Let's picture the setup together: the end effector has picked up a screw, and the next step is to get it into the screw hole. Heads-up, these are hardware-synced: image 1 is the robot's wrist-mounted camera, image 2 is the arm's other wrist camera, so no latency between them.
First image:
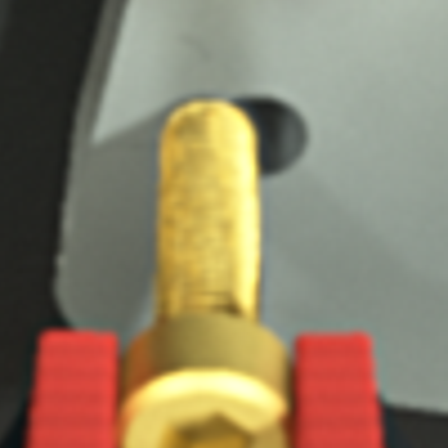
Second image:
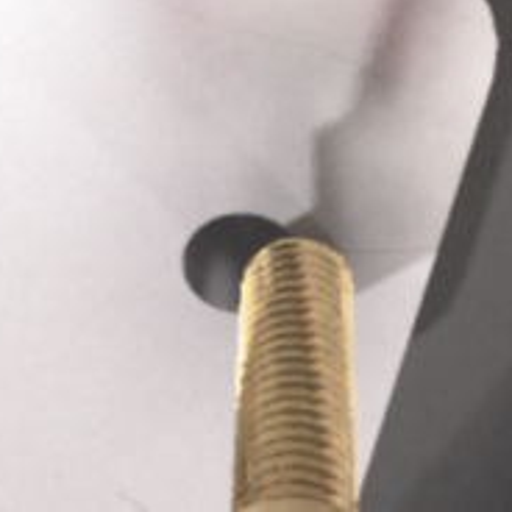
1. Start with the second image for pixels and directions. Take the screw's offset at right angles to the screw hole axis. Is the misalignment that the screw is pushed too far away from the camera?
Yes

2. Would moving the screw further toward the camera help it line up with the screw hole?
Yes

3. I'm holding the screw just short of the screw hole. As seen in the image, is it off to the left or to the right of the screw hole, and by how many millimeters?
To the right, 5 mm

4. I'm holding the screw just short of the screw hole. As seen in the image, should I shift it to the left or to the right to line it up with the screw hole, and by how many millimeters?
To the left, 5 mm

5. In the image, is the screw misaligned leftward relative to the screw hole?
No
